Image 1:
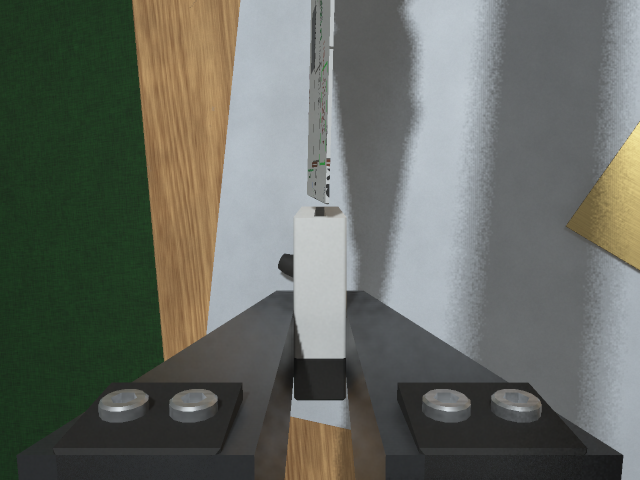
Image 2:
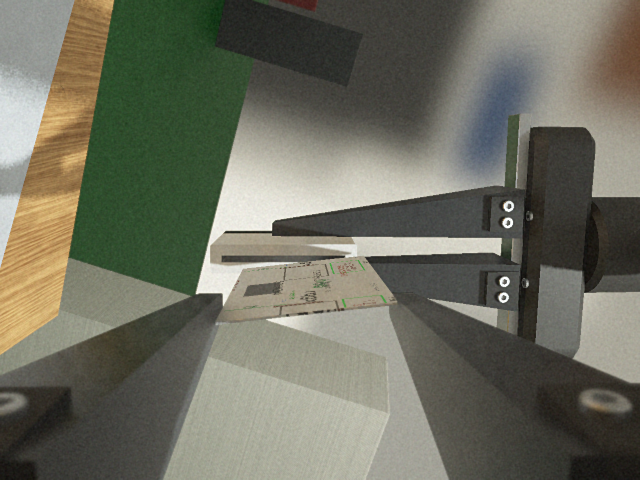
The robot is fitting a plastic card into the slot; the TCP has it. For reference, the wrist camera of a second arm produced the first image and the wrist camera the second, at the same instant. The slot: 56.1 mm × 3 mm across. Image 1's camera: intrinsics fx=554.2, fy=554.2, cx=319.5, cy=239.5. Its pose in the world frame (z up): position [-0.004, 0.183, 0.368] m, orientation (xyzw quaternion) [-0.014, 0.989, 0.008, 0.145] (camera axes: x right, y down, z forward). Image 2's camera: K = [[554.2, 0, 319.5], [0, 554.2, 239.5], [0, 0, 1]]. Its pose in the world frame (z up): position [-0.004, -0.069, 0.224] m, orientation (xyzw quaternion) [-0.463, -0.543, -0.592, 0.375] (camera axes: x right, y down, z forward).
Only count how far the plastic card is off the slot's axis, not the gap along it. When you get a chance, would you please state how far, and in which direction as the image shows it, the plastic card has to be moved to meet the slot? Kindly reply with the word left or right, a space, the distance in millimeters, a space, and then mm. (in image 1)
right 1.1 mm

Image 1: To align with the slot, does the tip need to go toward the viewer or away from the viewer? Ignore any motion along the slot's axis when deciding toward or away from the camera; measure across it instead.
away

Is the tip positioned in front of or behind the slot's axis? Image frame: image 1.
in front

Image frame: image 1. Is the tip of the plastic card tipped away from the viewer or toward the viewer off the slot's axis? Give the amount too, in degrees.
away, 1°

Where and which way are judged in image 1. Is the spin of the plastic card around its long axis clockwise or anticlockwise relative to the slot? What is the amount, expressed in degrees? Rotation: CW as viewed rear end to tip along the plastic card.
anticlockwise, 6°

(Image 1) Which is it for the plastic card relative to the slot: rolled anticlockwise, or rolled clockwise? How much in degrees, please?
anticlockwise, 6°

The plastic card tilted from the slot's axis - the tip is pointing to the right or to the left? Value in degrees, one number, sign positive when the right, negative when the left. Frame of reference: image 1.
-1

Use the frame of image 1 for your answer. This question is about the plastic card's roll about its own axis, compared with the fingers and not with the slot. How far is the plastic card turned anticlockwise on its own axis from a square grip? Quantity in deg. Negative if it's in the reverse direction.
6
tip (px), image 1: (316, 198)
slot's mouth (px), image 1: (319, 210)
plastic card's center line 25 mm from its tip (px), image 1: (318, 110)
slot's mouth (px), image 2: (283, 258)
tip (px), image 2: (303, 263)
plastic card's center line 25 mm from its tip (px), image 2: (304, 273)
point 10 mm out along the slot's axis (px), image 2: (282, 263)
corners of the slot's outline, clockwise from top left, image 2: (221, 255), (345, 255), (345, 262), (221, 262)
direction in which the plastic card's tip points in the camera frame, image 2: [-0.04, -0.13, 0.99]
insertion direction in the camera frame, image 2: [-0.02, -0.15, 0.99]
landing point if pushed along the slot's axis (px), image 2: (303, 261)
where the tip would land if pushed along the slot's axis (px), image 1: (316, 212)

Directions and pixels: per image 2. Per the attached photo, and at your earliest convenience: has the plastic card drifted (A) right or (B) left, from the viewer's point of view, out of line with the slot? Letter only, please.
A

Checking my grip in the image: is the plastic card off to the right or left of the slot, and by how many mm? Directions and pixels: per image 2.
Right, 9.0 mm

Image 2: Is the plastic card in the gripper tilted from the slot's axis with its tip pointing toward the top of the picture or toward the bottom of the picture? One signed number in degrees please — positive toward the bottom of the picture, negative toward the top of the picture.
1
